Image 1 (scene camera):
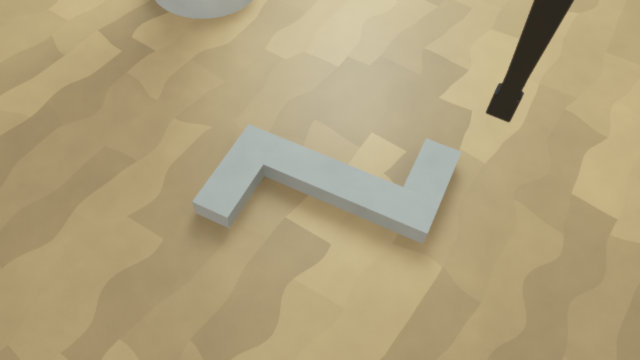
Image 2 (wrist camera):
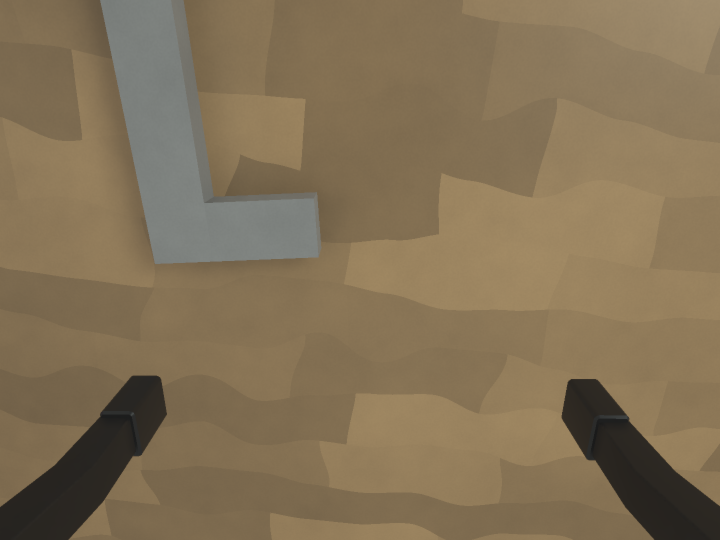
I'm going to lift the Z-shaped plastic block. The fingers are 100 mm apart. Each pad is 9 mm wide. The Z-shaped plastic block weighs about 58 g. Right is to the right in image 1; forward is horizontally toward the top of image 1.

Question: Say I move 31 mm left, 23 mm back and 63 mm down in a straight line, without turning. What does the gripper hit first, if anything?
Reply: Nothing
